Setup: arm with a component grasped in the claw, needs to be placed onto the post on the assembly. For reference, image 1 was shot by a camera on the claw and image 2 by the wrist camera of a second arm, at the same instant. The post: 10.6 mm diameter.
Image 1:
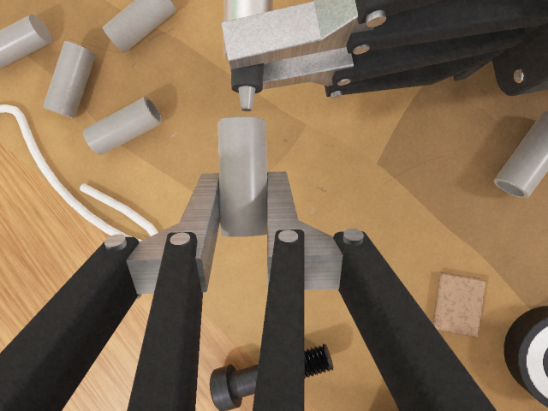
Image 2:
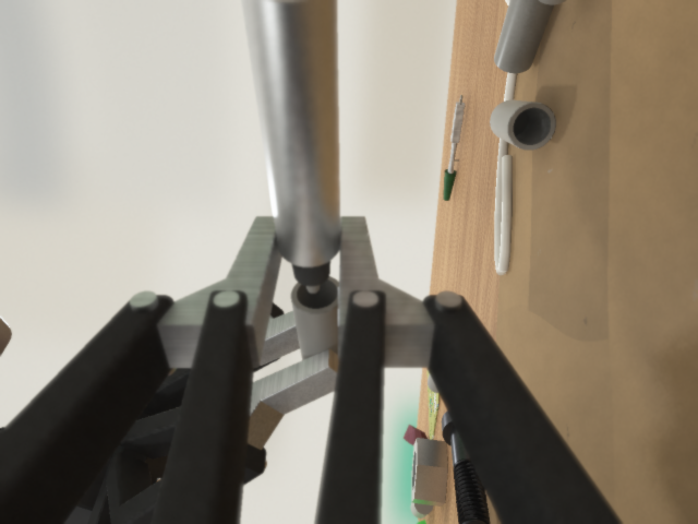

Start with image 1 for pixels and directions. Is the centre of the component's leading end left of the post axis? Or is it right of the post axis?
left
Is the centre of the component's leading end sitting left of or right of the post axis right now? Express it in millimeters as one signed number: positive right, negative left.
-1.3
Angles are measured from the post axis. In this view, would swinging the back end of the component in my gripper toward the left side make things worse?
No
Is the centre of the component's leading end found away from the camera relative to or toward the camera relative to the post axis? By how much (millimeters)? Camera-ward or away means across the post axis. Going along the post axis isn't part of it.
away, 0.9 mm
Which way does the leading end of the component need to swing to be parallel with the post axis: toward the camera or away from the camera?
away
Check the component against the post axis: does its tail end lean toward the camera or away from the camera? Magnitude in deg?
away, 2.0 deg
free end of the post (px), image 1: [246, 109]
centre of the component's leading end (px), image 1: [242, 121]
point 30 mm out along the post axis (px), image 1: [244, 206]
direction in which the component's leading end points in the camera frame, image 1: [-0.02, -1.00, 0.00]
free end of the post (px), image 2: [313, 288]
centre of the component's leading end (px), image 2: [317, 292]
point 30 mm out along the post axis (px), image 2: [318, 349]
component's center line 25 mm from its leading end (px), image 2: [323, 346]
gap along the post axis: 3.4 mm
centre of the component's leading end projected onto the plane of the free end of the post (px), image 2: [316, 284]
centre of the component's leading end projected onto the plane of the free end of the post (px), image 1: [242, 110]
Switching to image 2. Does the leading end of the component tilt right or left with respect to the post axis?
left
